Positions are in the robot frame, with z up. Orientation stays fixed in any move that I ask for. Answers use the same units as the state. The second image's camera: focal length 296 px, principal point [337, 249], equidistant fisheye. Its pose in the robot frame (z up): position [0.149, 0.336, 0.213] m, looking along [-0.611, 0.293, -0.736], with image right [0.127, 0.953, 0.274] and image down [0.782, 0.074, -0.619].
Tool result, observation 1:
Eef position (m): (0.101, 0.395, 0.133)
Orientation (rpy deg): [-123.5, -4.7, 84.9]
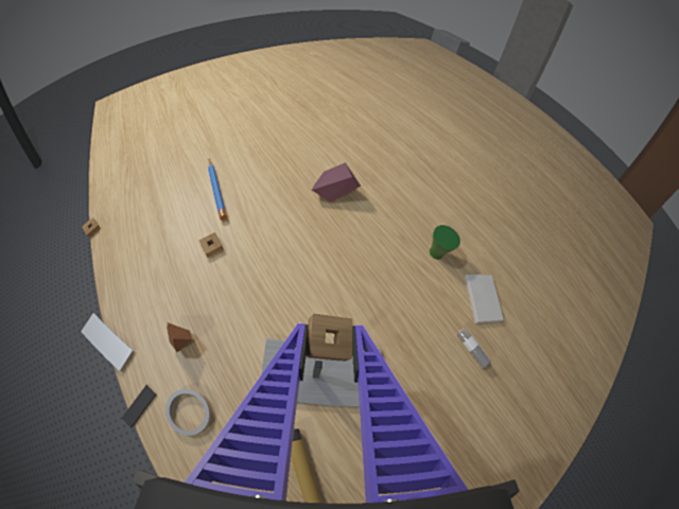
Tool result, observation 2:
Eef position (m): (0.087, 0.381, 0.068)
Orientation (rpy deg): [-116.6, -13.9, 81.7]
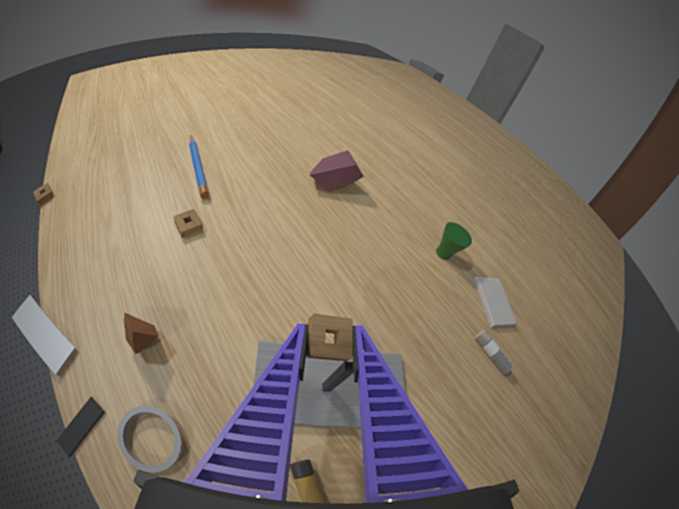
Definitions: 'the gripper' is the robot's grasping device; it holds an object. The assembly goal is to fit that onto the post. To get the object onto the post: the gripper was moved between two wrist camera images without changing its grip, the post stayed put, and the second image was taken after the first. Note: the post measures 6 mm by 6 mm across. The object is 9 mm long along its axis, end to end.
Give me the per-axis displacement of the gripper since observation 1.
(-0.014, -0.014, -0.065)
